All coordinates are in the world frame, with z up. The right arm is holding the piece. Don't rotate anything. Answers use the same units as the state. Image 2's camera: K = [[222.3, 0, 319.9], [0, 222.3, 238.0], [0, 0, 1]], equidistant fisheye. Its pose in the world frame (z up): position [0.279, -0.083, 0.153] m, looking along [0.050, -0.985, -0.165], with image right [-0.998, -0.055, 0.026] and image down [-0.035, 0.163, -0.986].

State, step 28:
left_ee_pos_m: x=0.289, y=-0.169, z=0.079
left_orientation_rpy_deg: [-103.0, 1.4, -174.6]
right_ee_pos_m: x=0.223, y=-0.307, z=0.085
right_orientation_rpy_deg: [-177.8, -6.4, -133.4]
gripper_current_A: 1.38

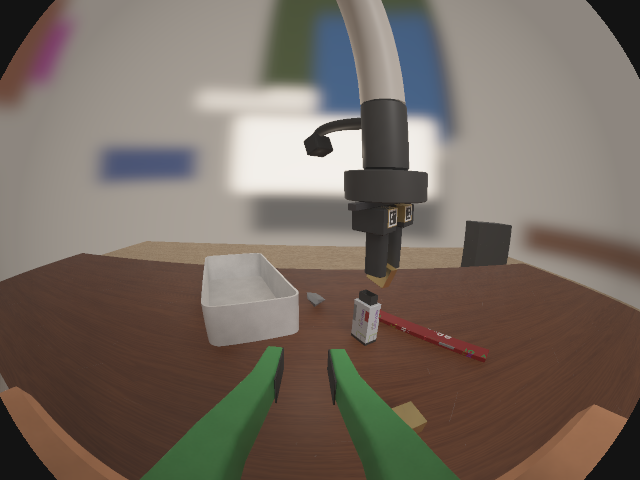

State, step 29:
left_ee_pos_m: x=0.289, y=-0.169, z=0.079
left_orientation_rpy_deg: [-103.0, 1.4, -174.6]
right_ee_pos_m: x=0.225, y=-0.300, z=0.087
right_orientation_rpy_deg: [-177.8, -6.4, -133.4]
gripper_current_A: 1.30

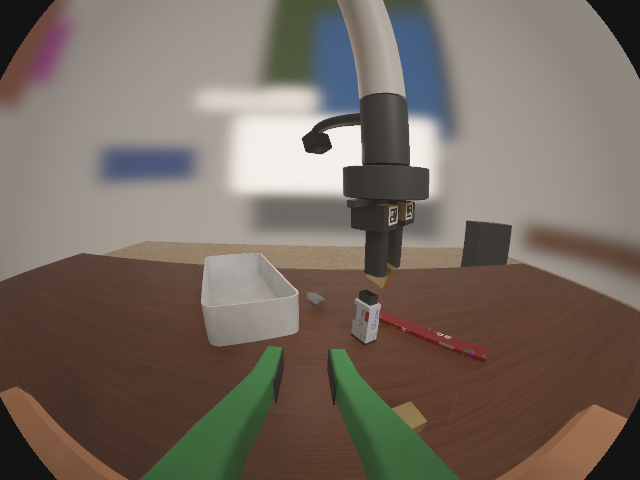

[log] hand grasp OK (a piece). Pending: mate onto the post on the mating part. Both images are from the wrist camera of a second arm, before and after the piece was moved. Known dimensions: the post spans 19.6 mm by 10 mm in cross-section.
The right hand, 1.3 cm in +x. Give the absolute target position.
x=0.238, y=-0.300, z=0.087
